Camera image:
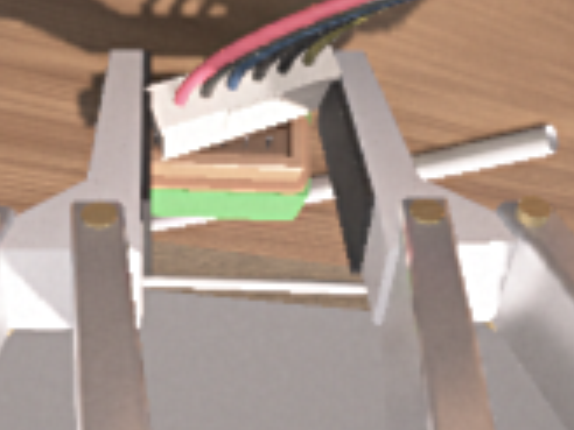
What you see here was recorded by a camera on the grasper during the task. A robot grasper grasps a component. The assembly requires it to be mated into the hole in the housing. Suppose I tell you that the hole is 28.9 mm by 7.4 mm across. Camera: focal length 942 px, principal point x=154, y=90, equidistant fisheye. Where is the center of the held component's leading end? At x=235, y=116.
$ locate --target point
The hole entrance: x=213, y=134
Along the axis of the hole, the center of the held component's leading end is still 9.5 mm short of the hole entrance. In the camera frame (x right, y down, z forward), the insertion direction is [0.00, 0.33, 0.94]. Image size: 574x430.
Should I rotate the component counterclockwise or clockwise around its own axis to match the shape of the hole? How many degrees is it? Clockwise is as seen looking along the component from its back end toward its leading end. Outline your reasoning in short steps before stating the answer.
Across its leading end, its midline runs from x=157, y=141 to x=311, y=92
Matched to the hole, that would run from x=153, y=113 to x=316, y=120
So it's rolled about 21° counterclockwise
Answer: clockwise, 21 degrees
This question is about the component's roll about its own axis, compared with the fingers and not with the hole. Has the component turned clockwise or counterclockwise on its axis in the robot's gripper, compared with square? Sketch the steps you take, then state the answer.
Across its leading end, its midline runs from x=157, y=141 to x=311, y=92
Square in the fingers, that would run from x=153, y=117 to x=316, y=116
So it's rolled about 18° counterclockwise
Answer: counterclockwise
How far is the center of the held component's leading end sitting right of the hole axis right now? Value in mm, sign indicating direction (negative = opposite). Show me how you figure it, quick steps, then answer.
Leading end at x=235, y=116, hole at x=213, y=134
Gap along the axis ≈ 9.5 mm
Pushed straight in, it lands at x=231, y=132
Its miss has a component of 17.0 px right
Scale that way ≈ 5.52 px/mm
Offset = 17.0 / 5.52 = 3.1 mm
Answer: 3.1
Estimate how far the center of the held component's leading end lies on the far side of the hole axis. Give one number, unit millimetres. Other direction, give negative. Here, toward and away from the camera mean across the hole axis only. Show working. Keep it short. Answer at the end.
Leading end at x=235, y=116, hole at x=213, y=134
Gap along the axis ≈ 9.5 mm
Pushed straight in, it lands at x=231, y=132
Its miss has a component of 5.2 px away from the camera
Scale that way ≈ 5.27 px/mm
Offset = 5.2 / 5.27 = 1.0 mm
Answer: 1.0
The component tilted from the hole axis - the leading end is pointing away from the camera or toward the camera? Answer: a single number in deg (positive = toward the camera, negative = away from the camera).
0
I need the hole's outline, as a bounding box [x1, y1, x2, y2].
[132, 111, 292, 156]
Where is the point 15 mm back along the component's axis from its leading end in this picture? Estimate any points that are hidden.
x=243, y=87
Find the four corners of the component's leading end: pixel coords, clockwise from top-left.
x=151, y=123, x=304, y=75, x=317, y=110, x=163, y=159
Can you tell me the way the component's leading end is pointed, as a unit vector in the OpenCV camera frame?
[0.00, 0.33, 0.94]
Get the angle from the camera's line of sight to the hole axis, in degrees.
17 degrees
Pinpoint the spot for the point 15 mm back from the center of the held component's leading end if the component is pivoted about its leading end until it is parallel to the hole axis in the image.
x=243, y=87
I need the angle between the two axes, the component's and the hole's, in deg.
0 degrees
